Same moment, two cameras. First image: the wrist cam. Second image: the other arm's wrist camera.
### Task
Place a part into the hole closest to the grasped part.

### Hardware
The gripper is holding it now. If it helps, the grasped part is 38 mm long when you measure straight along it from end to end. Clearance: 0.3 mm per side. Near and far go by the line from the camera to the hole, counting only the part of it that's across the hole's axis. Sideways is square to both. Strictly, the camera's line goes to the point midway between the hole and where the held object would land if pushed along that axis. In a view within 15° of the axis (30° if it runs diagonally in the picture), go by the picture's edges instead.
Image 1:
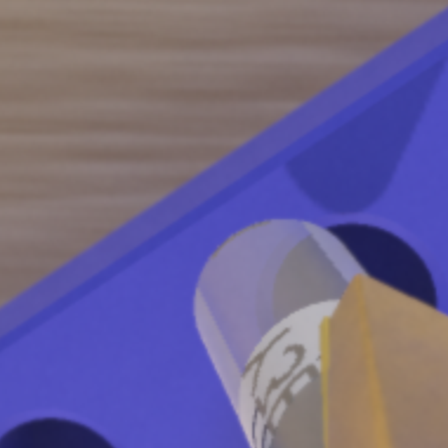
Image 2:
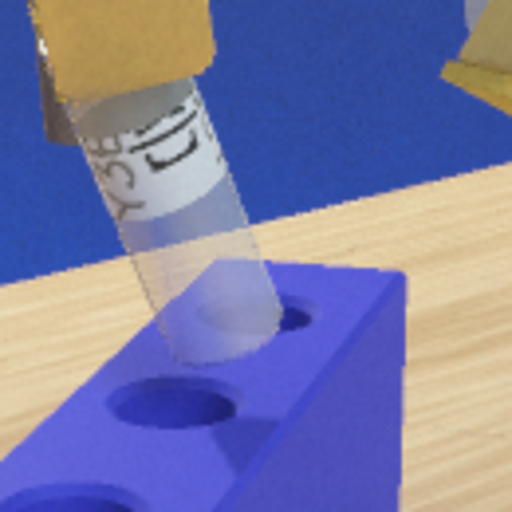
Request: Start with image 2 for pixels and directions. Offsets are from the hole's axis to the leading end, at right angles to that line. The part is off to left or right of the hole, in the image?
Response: Right
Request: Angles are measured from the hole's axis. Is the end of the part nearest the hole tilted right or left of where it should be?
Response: right
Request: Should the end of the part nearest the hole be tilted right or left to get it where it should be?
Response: left
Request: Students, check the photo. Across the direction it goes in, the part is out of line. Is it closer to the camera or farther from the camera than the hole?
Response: Farther
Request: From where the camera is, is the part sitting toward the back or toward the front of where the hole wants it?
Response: back
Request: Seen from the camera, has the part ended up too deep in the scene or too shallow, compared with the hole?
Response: Too deep
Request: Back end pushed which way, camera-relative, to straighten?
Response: Away from the camera.
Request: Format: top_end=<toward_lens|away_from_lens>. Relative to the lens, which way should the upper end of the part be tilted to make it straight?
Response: top_end=away_from_lens
